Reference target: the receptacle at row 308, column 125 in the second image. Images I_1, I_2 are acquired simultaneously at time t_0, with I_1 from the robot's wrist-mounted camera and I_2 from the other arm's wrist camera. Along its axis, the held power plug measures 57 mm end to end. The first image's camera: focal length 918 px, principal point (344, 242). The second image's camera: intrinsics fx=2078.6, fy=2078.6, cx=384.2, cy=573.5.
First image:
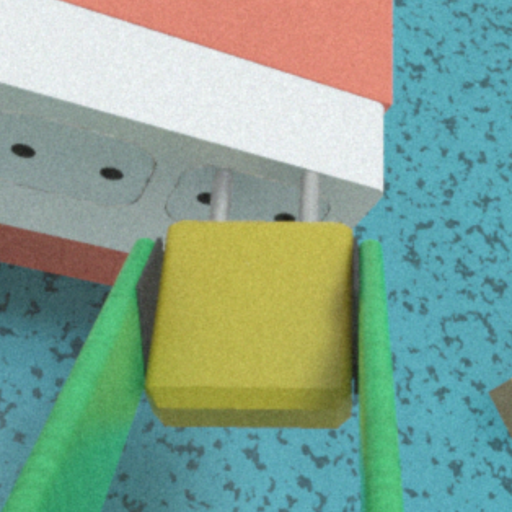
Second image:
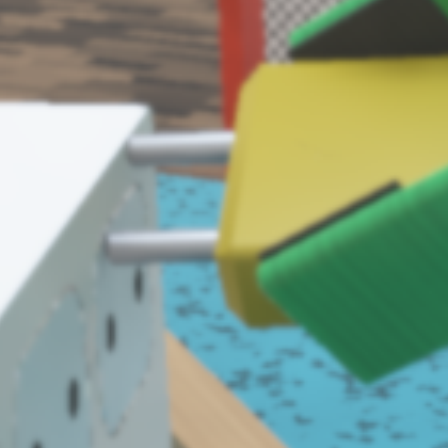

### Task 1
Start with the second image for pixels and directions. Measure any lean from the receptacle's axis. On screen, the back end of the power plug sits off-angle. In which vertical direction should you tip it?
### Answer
Down
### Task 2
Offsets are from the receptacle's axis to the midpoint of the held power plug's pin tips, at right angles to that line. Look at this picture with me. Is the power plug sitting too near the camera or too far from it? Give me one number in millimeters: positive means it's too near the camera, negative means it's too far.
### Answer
+6 mm
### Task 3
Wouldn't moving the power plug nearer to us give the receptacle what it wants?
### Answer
No
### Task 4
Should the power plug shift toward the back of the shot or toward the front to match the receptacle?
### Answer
Toward the back
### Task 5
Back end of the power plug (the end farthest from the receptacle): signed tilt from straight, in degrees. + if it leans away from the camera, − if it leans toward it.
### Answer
-2°
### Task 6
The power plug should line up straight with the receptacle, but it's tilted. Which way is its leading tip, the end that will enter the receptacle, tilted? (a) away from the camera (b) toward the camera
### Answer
a
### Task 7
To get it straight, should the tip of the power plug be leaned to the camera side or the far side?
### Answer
Lean it 2° to the camera side.
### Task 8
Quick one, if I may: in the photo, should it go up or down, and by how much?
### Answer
Down, 14 mm
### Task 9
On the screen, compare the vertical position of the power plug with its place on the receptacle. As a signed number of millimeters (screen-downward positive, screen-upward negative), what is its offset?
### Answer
-14 mm
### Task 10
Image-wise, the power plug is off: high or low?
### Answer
High
